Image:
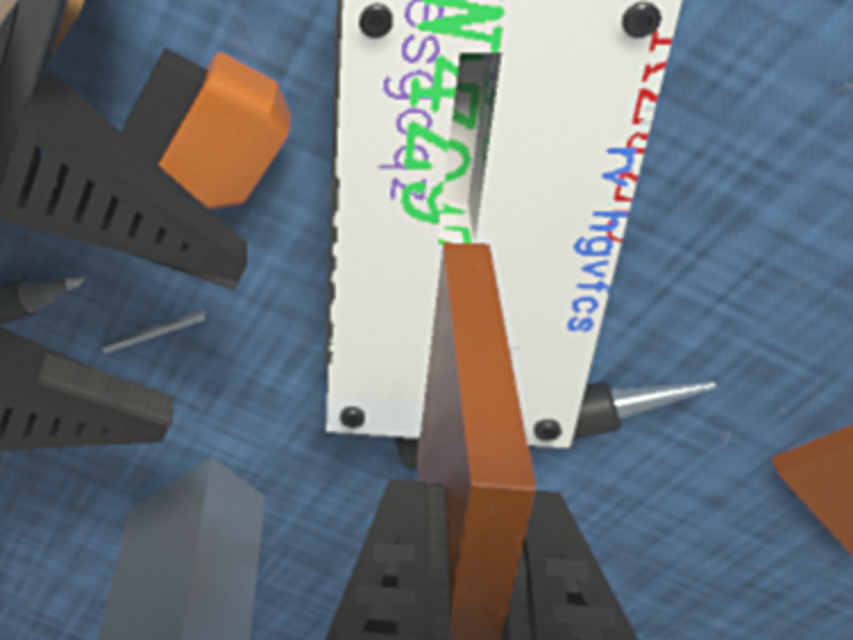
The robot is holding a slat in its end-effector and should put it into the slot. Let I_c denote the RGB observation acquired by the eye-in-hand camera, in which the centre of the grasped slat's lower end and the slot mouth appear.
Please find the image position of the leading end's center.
(450, 358)
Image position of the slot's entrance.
(467, 155)
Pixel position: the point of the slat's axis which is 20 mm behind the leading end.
(462, 471)
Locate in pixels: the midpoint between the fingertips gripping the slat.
(468, 497)
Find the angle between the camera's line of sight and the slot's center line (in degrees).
30
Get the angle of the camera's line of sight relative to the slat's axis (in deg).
41
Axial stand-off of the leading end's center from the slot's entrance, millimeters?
55.8 mm
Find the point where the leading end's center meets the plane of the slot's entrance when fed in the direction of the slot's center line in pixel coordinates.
(427, 155)
